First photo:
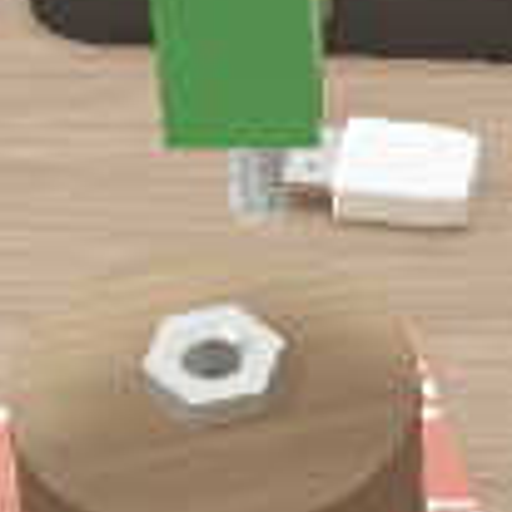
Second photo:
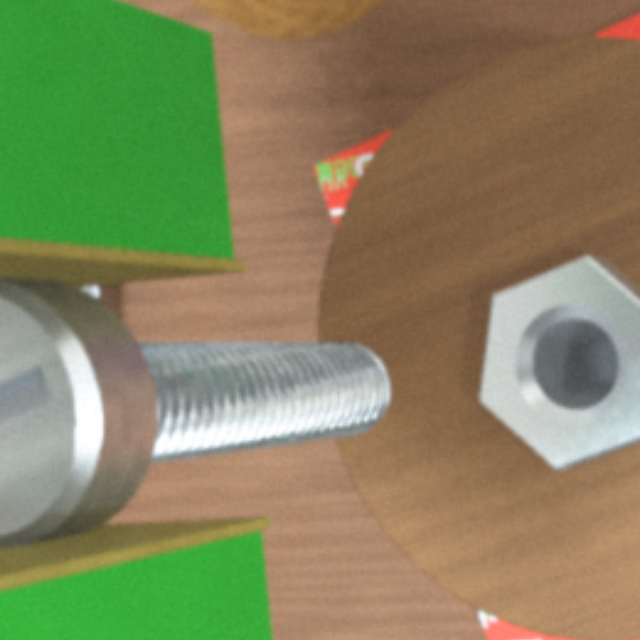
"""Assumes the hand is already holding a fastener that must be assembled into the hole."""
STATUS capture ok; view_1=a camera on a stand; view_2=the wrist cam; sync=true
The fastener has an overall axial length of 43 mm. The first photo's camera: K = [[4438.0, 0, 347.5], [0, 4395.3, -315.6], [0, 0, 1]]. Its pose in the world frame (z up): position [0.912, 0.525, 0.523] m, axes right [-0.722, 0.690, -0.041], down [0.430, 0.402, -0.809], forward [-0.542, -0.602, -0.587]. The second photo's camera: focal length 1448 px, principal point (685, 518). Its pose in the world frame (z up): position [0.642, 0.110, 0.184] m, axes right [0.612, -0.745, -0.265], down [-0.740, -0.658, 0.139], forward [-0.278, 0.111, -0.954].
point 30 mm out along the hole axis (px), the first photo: (200, 208)
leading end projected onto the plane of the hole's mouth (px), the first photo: (269, 351)
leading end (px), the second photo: (349, 389)
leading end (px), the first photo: (259, 205)
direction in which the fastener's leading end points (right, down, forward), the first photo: [0.04, 0.80, 0.60]
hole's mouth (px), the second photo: (570, 364)
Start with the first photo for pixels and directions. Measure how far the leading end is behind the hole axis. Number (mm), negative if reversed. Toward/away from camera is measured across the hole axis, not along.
-0.7
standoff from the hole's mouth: 30.3 mm
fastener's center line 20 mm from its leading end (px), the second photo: (210, 398)
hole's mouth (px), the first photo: (212, 352)
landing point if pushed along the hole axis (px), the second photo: (492, 373)
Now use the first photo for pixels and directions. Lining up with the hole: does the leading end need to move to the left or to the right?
left
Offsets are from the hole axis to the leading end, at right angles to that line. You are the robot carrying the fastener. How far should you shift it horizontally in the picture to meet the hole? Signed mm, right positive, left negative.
-8.7 mm
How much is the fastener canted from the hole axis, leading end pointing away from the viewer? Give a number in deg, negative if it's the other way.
+1
